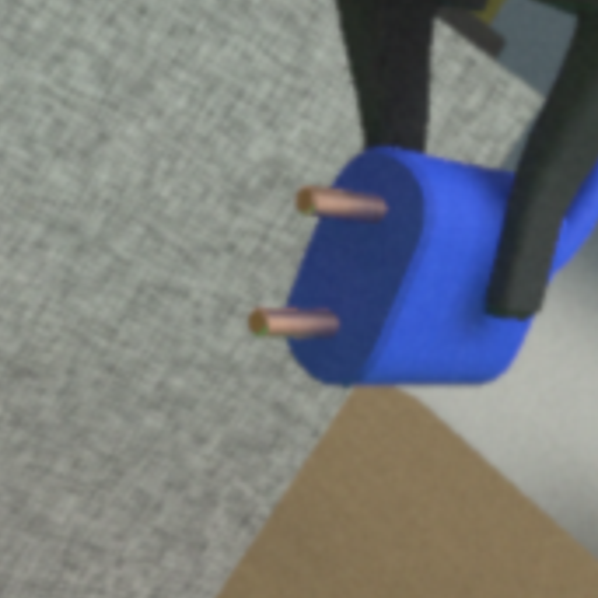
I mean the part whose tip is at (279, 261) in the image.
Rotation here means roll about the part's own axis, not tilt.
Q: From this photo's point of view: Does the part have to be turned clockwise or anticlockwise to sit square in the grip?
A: Anticlockwise
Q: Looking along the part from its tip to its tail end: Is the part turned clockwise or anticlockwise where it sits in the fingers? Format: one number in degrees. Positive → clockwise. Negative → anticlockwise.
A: 12.3
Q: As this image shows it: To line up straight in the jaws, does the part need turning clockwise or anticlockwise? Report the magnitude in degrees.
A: Anticlockwise, 12.3°
